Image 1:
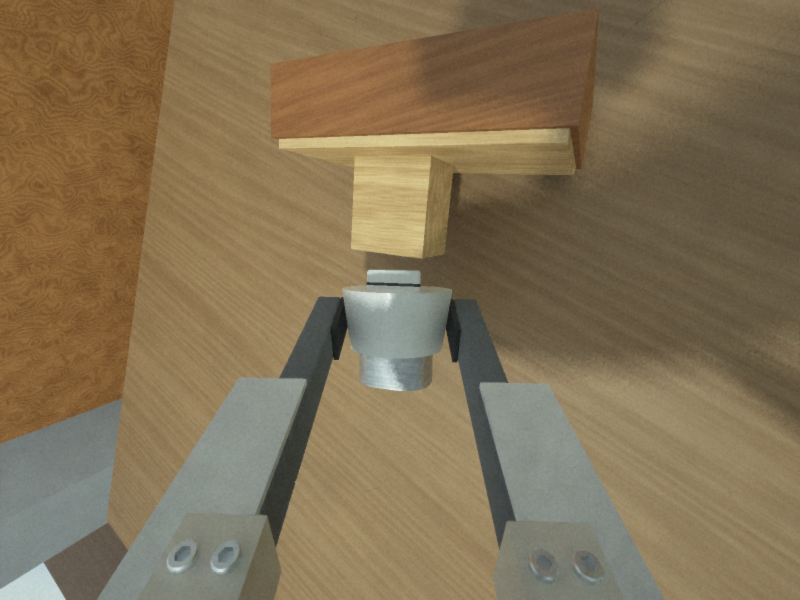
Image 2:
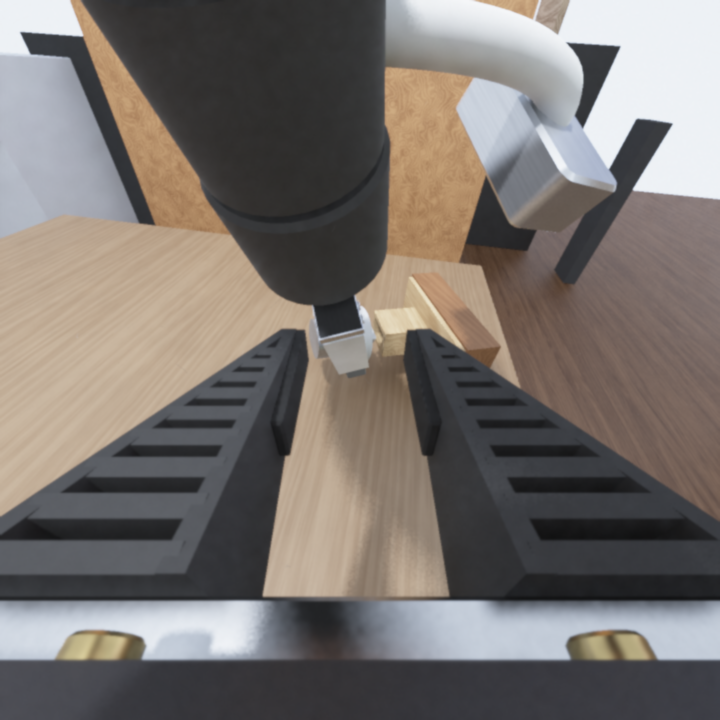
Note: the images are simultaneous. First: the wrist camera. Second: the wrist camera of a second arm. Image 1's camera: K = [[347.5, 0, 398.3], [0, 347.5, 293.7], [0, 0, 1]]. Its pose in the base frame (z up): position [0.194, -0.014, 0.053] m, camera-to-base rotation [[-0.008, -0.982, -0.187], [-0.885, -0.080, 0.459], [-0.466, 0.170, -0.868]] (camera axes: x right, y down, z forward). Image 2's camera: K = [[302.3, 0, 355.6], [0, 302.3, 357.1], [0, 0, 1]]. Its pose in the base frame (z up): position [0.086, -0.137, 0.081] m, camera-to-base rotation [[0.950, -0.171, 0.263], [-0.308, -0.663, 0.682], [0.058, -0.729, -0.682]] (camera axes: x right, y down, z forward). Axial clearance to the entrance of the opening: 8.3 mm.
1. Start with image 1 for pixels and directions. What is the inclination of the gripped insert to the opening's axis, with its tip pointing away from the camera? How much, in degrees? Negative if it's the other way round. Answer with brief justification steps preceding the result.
Tip at (397, 270)
50 mm back along its center line: (395, 373)
If it were straight, that would be at (390, 368)
The difference has a component of 6.2 px closer to the camera
At about 0.9 px/mm, that's 6.2 / 0.9 = 6.9 mm
Its tail end leans asin(6.9 / 50) = 8° that way, so its tip points farther from the camera
So: 8

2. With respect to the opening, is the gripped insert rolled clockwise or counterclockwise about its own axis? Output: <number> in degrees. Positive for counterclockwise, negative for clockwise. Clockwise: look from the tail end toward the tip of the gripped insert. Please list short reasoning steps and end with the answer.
Across its tip, its midline runs from (373, 269) to (422, 270)
Matched to the opening, that would run from (375, 269) to (420, 270)
So it's rolled about 10° clockwise
So: -10

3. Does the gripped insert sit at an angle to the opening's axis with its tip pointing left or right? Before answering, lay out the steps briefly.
Tip at (397, 270)
50 mm back along its center line: (395, 373)
If it were straight, that would be at (390, 368)
The difference has a component of 5.9 px right
At about 2.03 px/mm, that's 5.9 / 2.03 = 2.9 mm
Its tail end leans asin(2.9 / 50) = 3° that way, so its tip points left
So: Left

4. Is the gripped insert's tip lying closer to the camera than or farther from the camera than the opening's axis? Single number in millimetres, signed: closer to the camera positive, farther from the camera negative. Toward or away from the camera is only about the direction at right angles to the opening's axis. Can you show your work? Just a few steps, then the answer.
Image 1: tip at (397, 270), opening at (398, 251)
Image 2: tip at (369, 333), opening at (378, 333)
Let g be the gap along the axis, d the offset away from image 1's camera, and s the offset to the right in image 1
s ≈ 0.1 mm
In image 1 it looks 8.5 mm out along the axis: 0.99 g - 0.11 d = 8.5
In image 2 it looks -0.8 mm across the axis (down is positive): 0.39 d + 0.92 s = -0.8
Solving: g = 8.3 mm, d = -2.3 mm
So: 2.3
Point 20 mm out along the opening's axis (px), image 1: (395, 293)
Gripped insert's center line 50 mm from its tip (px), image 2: (316, 338)
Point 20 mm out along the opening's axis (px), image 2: (357, 335)
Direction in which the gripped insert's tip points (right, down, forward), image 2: [0.93, -0.12, 0.34]
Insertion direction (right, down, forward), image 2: [0.97, -0.11, 0.20]
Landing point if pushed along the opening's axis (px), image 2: (378, 332)
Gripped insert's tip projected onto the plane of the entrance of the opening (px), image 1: (398, 252)

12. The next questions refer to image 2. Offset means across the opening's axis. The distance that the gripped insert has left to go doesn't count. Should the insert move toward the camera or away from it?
away
